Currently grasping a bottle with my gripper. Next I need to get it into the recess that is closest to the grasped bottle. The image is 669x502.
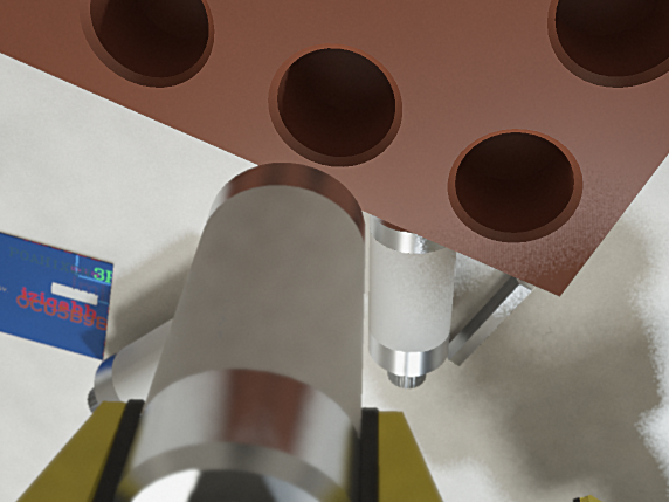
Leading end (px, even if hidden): [288, 224]
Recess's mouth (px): [334, 107]
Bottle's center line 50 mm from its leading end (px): [251, 436]
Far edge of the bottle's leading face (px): [270, 273]
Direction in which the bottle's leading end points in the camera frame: [0.03, -0.50, 0.86]
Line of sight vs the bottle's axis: 36 degrees
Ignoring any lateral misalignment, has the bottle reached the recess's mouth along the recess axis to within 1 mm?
No
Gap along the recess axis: 58.3 mm
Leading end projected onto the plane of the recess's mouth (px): [334, 97]
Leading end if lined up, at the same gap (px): [289, 237]
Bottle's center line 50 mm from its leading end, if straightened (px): [213, 430]
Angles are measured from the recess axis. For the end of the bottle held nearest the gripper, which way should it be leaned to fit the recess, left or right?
left
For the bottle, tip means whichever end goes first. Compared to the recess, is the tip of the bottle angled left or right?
Left.
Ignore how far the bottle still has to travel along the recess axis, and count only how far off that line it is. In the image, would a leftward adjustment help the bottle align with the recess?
No
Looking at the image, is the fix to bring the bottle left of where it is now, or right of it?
The fix is to bring it right.
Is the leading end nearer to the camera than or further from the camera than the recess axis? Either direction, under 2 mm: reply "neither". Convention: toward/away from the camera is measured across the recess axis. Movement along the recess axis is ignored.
Nearer
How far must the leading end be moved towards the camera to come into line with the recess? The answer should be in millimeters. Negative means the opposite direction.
-2.9
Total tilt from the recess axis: 6 degrees
